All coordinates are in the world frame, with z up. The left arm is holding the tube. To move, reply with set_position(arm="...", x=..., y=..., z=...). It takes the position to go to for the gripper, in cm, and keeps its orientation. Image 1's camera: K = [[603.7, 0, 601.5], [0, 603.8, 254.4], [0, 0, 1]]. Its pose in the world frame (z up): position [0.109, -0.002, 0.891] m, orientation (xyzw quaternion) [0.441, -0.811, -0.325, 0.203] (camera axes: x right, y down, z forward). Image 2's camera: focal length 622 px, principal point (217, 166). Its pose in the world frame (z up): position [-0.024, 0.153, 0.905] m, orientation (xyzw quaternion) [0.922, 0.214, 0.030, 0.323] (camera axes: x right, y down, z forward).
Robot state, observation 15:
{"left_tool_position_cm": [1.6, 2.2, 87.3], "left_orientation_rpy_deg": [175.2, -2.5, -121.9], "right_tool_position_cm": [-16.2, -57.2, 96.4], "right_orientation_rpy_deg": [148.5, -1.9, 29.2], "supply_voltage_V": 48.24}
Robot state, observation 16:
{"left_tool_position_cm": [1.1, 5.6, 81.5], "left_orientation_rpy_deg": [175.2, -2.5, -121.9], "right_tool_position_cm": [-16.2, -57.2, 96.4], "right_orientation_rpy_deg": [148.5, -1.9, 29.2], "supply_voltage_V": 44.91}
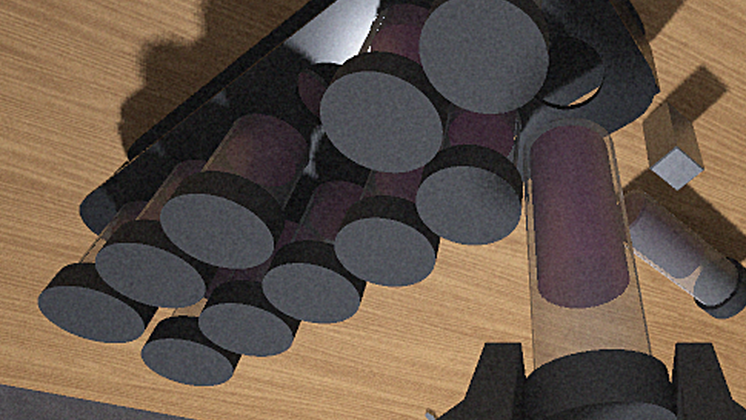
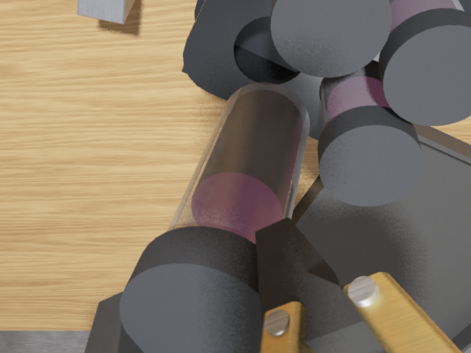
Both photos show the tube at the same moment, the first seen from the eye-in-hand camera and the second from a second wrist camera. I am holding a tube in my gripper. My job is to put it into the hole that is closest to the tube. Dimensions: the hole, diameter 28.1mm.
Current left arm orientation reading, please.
[175.2, -2.5, -121.9]

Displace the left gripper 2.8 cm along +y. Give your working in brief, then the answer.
Now at [1.1, 5.6, 81.5]
Move by [0.0, 2.8, 0.0]
x: 1.1 + 0.0 = 1.1
y: 5.6 + 2.8 = 8.4
z: 81.5 + 0.0 = 81.5
Final answer: set_position(arm="left", x=1.1, y=8.4, z=81.5)

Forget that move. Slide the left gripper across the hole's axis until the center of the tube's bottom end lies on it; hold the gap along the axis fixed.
set_position(arm="left", x=1.2, y=5.7, z=81.5)

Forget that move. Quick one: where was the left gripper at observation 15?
[1.6, 2.2, 87.3]
